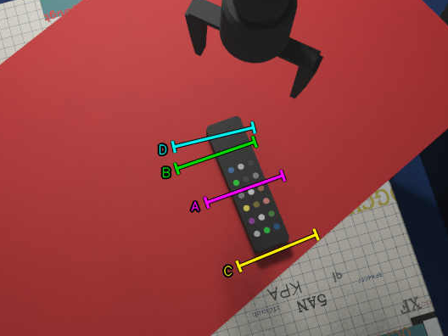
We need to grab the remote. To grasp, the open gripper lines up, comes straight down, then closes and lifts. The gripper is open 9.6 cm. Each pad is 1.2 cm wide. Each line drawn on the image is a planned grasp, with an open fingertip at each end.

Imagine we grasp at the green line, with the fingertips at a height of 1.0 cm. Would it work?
Yes.
